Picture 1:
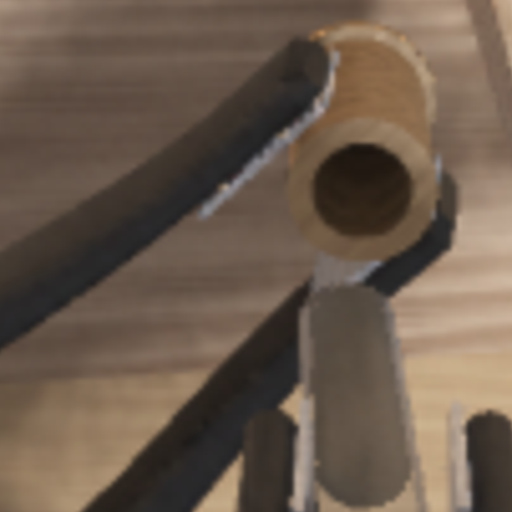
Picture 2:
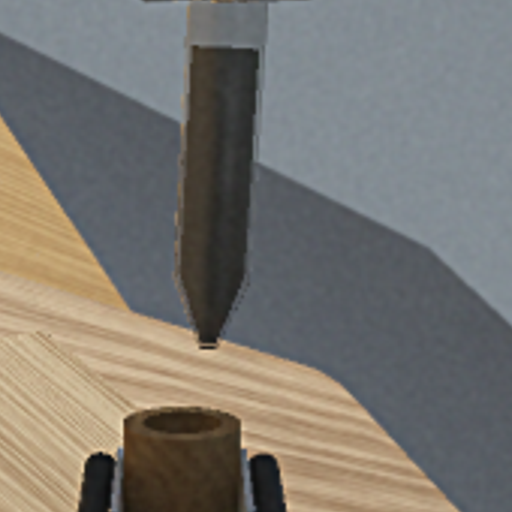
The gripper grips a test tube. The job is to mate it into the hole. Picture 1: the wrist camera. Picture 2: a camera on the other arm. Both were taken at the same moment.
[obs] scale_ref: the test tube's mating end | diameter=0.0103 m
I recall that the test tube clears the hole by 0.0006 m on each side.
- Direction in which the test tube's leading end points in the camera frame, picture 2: [-0.05, 0.97, 0.25]
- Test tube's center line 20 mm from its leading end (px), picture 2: x=216, y=199
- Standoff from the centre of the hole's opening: 12 mm
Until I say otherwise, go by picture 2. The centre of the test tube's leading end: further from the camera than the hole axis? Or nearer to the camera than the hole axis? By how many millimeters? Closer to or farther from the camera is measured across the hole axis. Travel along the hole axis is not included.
6 mm nearer
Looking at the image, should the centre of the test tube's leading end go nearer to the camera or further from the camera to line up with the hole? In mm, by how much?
6 mm further
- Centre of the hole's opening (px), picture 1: x=362, y=191
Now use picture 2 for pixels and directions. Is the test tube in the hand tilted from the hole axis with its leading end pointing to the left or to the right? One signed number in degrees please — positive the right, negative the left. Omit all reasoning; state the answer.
-3
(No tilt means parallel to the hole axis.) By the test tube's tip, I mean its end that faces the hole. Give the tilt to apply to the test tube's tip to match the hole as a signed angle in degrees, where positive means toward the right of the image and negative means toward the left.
+3°
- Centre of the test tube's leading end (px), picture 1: x=343, y=290
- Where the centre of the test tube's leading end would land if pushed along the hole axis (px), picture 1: x=342, y=248
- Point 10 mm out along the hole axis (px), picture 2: x=182, y=354
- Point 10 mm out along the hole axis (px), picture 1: x=364, y=222
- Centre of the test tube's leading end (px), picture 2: x=207, y=347
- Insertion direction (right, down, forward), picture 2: [-0.01, 0.97, 0.26]
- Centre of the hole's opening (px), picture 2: x=182, y=422
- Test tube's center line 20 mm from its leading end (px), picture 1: x=352, y=372
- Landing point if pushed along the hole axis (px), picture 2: x=206, y=435
